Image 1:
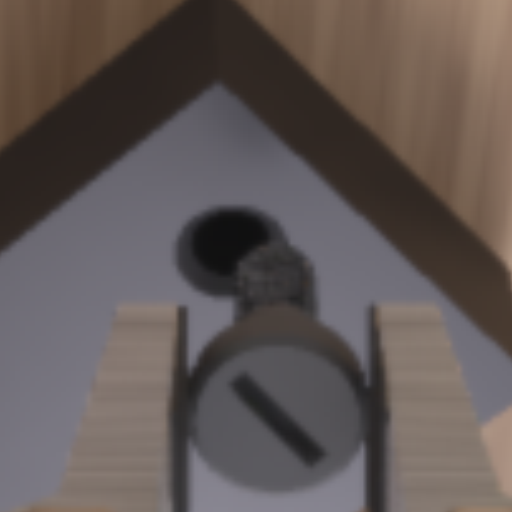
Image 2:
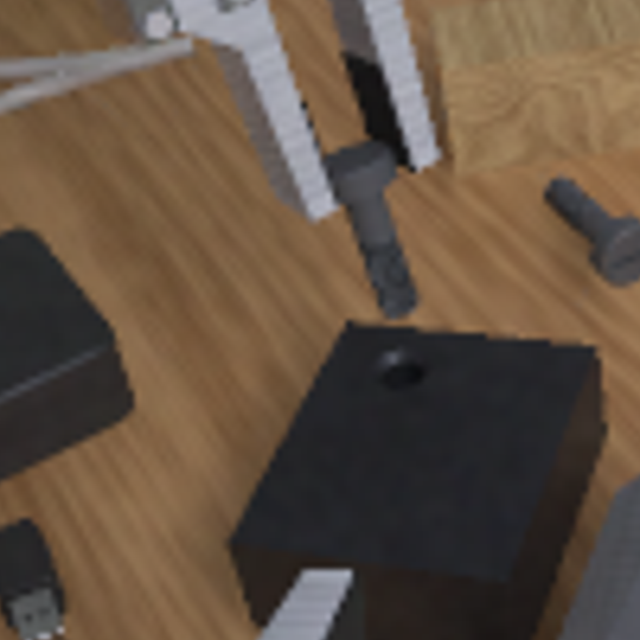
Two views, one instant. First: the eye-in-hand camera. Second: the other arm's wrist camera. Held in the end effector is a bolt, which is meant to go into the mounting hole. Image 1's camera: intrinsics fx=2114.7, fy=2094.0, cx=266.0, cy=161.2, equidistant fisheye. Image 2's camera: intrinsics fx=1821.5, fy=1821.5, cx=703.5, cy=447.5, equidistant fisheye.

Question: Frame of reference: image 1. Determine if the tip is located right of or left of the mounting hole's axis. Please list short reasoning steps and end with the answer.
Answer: Tip at [276, 279], mounting hole at [232, 252]
Gap along the axis ≈ 10.3 mm
Pushed straight in, it lands at [271, 221]
Its miss has a component of 41.2 px right
Scale that way ≈ 9.85 px/mm
Offset = 41.2 / 9.85 = 4.2 mm
So: right

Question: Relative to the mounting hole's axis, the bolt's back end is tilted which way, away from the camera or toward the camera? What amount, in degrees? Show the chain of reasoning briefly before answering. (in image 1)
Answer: If it were straight, the bolt would be seen about 35° from end-on
It's seen about 22° from end-on
Its back end leans 35 - 22 = 13° toward the camera, so its tip points away from the camera
So: toward, 13 degrees

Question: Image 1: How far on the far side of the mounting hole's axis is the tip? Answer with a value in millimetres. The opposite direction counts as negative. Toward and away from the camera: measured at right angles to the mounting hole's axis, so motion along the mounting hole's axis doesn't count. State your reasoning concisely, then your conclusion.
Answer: Image 1: tip at [276, 279], mounting hole at [232, 252]
Image 2: tip at [401, 309], mounting hole at [400, 368]
Let g be the gap along the axis, d the offset away from image 1's camera, and s the offset to the right in image 1
s ≈ 4.2 mm
In image 1 it looks 2.8 mm out along the axis: 0.56 g + 0.83 d - 0.01 s = 2.8
In image 2 it looks 11.1 mm out along the axis: 0.78 g - 0.57 d + 0.28 s = 11.1
Solving: g = 10.2 mm, d = -3.5 mm
So: -3.5

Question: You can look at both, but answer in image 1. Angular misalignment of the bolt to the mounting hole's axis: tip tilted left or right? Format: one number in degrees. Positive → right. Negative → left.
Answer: +2
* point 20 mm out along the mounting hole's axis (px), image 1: [239, 370]
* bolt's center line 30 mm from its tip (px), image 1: [277, 408]
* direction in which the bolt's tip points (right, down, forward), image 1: [0.00, -0.31, 0.95]
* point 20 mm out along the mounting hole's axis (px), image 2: [385, 286]
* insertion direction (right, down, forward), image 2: [0.04, 0.73, 0.68]
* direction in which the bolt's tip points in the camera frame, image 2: [0.21, 0.81, 0.54]
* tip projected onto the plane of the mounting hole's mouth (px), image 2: [409, 350]

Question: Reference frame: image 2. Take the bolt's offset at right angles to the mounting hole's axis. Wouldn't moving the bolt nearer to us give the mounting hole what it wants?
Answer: Yes

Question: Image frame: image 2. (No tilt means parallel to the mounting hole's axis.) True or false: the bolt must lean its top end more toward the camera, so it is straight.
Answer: True

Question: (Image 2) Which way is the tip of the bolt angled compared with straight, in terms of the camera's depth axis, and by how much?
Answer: Toward the camera, 11°
